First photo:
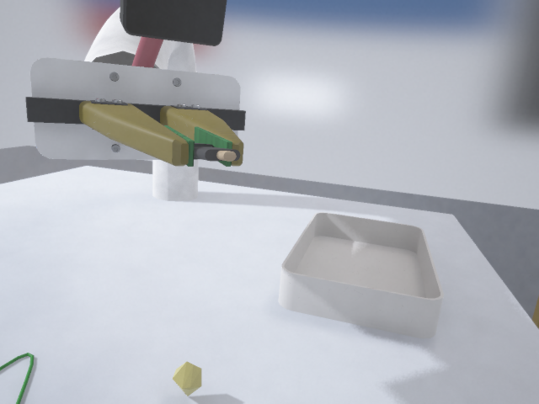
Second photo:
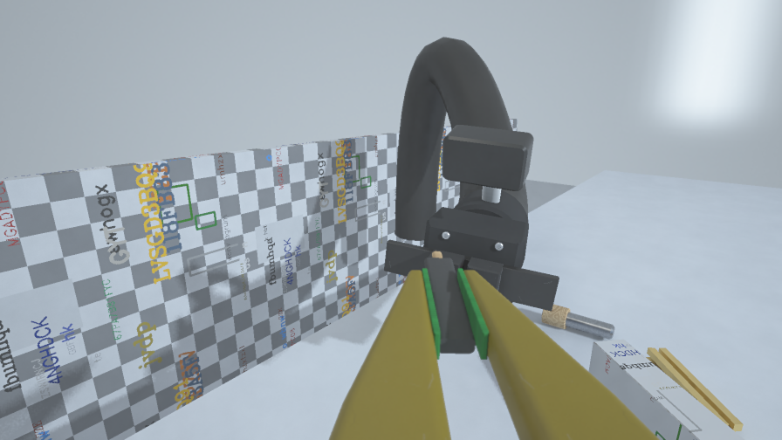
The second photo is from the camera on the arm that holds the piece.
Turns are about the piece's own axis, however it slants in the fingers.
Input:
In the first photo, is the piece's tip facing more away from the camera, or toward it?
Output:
Toward

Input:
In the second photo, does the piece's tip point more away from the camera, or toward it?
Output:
Away
